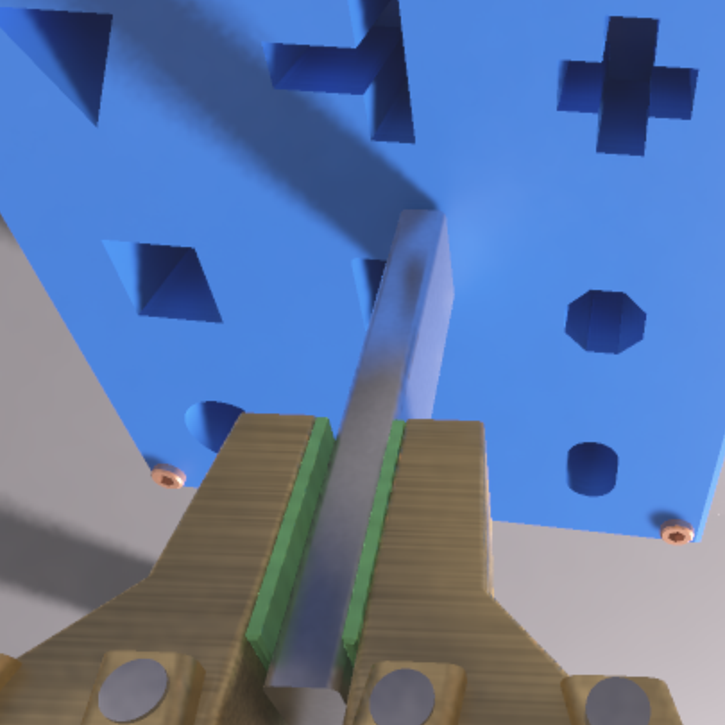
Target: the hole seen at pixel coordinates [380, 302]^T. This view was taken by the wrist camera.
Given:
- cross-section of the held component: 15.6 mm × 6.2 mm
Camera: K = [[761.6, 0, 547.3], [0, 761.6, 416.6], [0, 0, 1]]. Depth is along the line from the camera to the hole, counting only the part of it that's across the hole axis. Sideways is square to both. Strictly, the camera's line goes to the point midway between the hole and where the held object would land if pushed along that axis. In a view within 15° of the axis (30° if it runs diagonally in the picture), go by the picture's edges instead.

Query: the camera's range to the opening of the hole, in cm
12.0 cm
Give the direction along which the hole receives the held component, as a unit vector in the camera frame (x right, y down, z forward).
[0.12, -0.73, 0.68]
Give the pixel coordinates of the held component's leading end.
(428, 256)
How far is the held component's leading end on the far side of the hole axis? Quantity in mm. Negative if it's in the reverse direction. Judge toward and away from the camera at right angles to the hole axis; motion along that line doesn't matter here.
-13
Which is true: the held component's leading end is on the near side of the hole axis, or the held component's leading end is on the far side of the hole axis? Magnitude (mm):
near side, 13 mm
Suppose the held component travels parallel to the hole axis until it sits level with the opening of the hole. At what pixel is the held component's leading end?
(429, 253)
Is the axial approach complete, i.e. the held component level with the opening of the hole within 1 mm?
yes
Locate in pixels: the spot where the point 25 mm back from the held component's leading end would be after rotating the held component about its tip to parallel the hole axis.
(381, 378)
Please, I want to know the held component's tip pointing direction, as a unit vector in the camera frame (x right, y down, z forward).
[0.04, -0.76, 0.65]
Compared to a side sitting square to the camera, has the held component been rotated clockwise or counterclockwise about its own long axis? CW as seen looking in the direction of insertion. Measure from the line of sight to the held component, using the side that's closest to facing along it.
counterclockwise
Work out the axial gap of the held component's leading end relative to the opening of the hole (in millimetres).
1 mm
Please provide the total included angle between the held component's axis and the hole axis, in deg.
5.1 degrees
